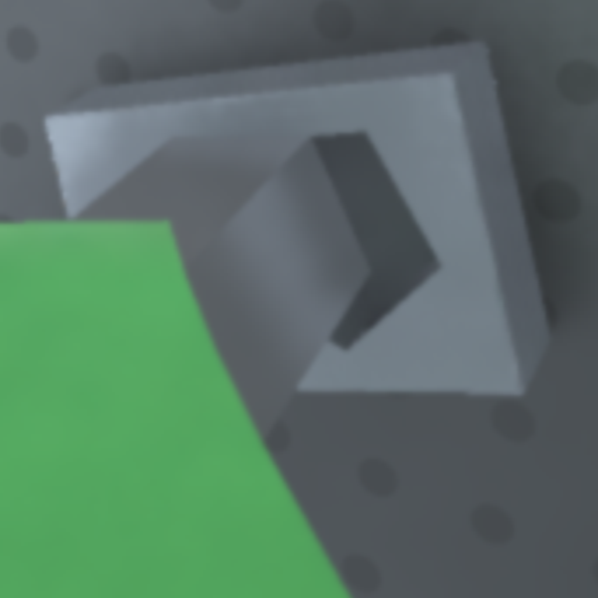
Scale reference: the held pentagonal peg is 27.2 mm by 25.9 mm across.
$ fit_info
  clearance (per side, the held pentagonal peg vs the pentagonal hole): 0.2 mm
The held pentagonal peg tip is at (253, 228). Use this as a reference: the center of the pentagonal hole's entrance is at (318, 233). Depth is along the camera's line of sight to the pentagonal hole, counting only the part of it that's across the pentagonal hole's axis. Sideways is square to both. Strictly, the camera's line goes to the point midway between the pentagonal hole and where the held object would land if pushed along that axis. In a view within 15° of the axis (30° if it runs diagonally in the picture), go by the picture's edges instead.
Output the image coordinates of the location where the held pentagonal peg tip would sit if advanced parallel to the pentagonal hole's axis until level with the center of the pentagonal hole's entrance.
(260, 222)
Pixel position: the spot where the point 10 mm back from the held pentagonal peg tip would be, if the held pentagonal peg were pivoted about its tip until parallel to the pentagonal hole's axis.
(218, 260)
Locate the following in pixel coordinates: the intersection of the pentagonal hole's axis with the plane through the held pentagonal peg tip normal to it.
(312, 240)
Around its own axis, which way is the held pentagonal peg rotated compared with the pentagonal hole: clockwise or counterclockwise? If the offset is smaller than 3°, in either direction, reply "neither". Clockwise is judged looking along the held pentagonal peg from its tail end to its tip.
clockwise
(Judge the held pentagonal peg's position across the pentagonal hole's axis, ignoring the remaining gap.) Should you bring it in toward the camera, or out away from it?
In toward the camera
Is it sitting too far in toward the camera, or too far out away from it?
Too far out away from it
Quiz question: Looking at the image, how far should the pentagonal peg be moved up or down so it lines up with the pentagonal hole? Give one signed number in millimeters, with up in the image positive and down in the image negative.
-6 mm
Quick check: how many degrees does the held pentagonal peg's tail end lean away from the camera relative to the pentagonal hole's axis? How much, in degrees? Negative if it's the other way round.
-4
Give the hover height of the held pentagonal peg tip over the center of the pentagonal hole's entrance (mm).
2 mm
